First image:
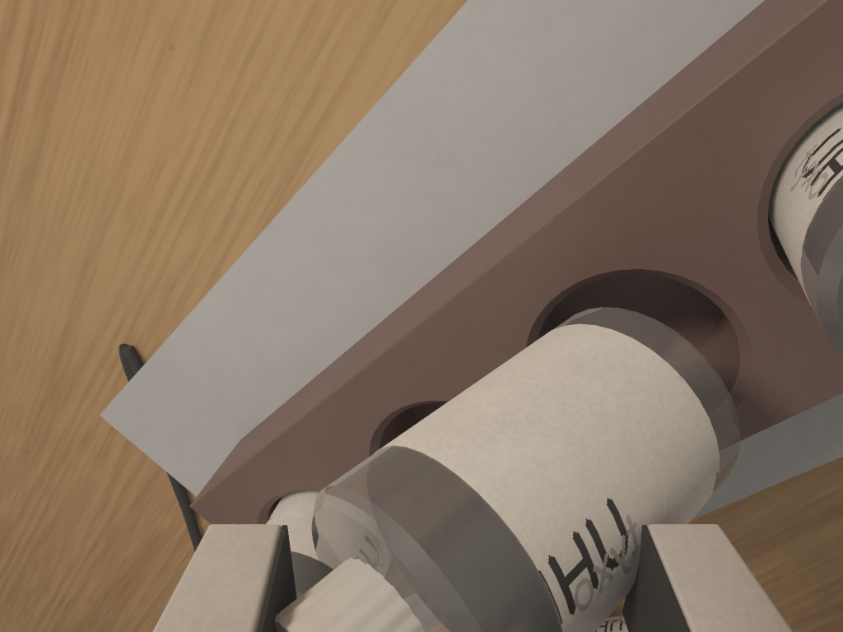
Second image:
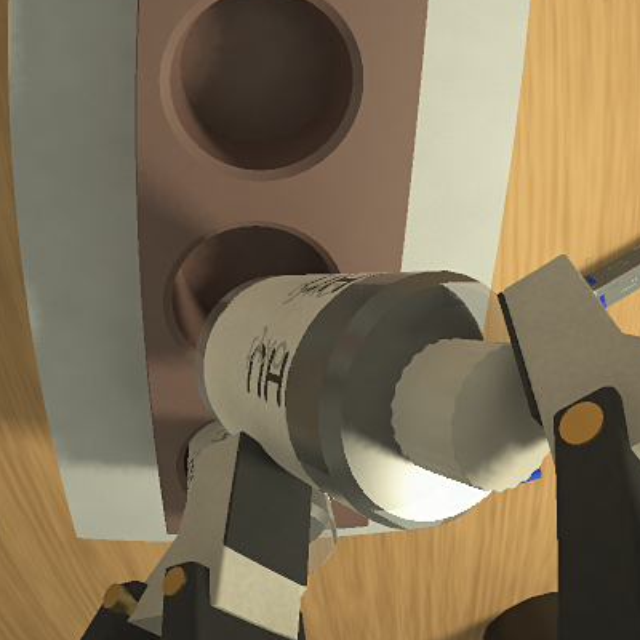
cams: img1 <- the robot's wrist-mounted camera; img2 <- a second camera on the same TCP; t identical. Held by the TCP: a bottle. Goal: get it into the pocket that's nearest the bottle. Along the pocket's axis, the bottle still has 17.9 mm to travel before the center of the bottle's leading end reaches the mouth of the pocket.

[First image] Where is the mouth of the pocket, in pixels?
(633, 366)
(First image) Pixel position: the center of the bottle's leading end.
(639, 398)
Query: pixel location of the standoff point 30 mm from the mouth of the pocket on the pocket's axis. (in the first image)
(633, 466)
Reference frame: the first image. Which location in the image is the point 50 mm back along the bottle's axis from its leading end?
(438, 576)
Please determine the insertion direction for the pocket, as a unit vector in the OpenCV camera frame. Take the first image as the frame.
[0.27, -0.49, 0.83]
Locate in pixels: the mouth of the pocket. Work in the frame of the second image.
(255, 306)
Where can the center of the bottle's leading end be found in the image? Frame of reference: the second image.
(274, 361)
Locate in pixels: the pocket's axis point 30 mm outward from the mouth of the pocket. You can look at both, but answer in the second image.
(262, 378)
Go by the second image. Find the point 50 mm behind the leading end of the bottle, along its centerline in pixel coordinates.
(409, 396)
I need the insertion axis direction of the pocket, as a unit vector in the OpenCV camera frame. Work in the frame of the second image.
[-0.19, -0.28, 0.94]
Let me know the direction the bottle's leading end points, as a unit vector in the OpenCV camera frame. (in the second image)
[-0.50, 0.15, 0.85]
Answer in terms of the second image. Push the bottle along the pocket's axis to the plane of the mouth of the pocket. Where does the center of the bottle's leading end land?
(269, 320)
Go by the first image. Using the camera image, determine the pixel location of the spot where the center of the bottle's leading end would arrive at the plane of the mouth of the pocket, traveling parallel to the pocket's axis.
(638, 345)
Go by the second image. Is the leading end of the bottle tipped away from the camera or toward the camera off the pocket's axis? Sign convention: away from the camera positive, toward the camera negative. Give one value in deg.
24
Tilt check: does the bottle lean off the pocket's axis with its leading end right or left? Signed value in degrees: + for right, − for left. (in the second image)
-22
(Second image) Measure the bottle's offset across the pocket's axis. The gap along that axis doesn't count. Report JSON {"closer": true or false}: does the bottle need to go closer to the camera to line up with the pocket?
{"closer": true}
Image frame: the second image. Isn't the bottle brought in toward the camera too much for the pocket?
No
